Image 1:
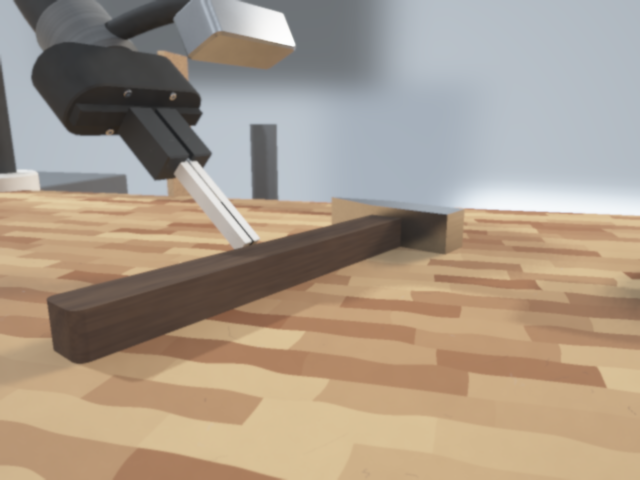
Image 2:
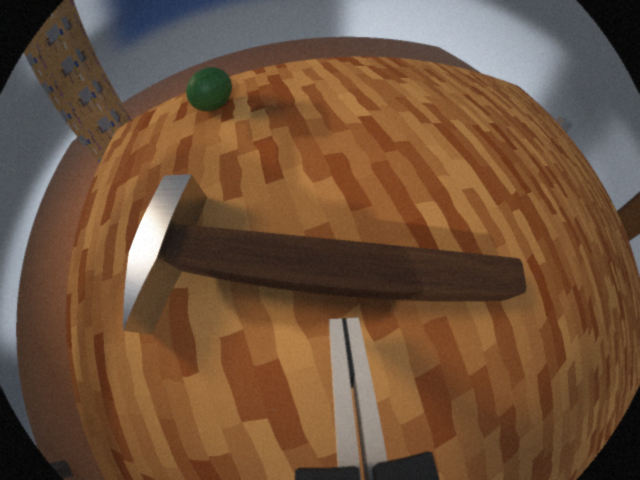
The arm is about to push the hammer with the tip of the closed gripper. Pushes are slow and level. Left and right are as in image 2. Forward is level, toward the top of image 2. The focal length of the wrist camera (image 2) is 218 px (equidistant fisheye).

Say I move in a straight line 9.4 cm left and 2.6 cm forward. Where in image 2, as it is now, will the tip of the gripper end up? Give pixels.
[175, 267]

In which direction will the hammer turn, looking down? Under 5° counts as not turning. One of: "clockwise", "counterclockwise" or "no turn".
no turn
